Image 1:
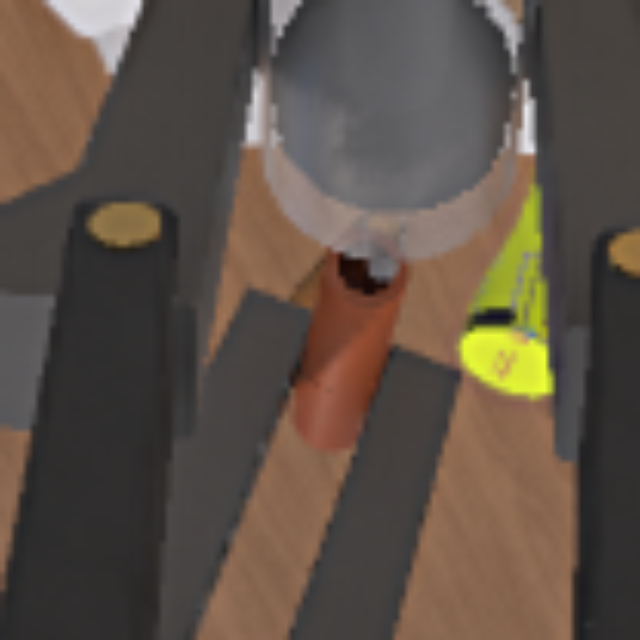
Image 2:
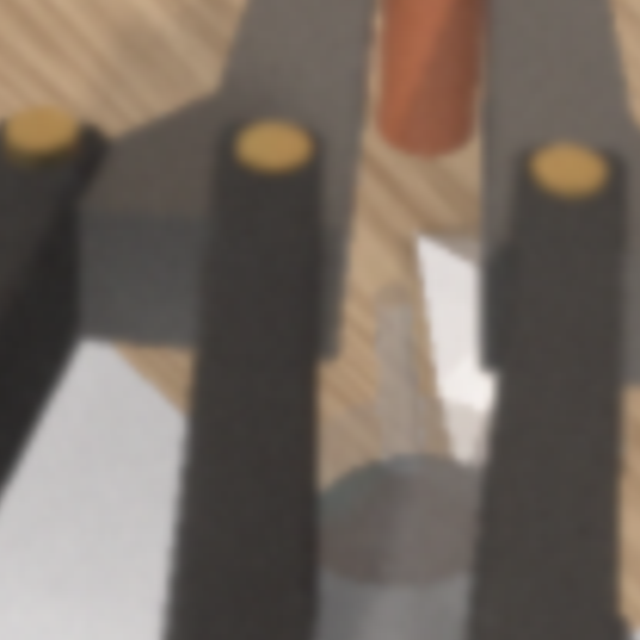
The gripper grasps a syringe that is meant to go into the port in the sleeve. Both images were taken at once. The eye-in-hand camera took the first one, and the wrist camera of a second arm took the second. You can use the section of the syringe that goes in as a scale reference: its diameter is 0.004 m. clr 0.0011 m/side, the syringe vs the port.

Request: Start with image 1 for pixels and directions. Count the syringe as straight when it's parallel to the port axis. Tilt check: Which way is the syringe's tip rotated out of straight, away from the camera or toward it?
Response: The tip is rotated 2.1° away from the camera.

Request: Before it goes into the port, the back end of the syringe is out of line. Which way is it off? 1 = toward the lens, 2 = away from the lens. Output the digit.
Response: 1
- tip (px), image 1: (383, 265)

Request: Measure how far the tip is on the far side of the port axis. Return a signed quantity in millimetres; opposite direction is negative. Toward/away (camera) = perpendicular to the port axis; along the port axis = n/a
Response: -7

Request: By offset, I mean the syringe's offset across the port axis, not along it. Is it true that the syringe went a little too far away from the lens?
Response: No

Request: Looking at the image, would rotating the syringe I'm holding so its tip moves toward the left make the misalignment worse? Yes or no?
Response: No

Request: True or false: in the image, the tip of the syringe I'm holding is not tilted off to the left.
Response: True
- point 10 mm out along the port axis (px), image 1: (380, 213)
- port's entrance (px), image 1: (367, 267)
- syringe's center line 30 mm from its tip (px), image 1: (392, 82)
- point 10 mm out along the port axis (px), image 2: (421, 217)
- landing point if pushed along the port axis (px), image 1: (365, 333)
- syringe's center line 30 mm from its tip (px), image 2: (412, 569)
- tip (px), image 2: (391, 295)
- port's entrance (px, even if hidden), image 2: (426, 125)
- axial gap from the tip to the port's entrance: 13 mm
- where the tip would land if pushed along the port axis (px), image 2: (397, 174)
